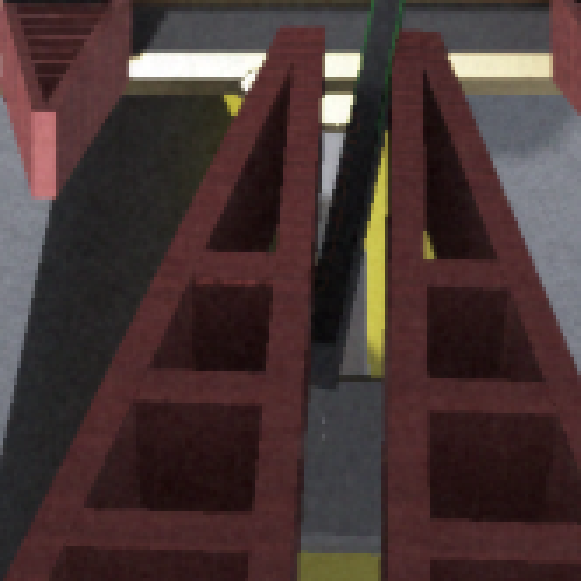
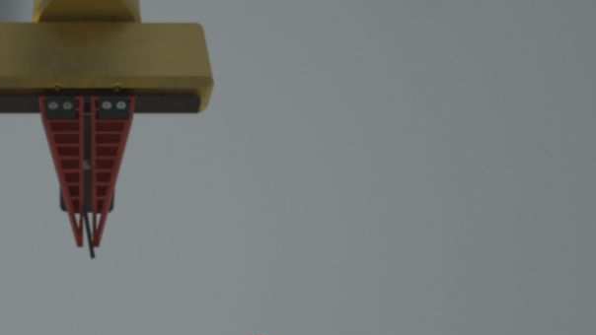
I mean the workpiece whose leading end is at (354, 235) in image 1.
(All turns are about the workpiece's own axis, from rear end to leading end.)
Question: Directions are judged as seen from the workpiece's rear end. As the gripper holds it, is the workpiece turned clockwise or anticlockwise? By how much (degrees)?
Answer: clockwise, 9.4°
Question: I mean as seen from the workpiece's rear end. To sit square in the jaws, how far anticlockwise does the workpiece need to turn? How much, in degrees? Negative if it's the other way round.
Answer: +9.4
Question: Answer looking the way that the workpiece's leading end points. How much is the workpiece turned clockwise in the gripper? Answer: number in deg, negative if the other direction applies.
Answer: +9.4
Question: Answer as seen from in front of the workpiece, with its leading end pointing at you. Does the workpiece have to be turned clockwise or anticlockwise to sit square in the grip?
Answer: clockwise
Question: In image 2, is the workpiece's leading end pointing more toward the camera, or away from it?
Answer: toward
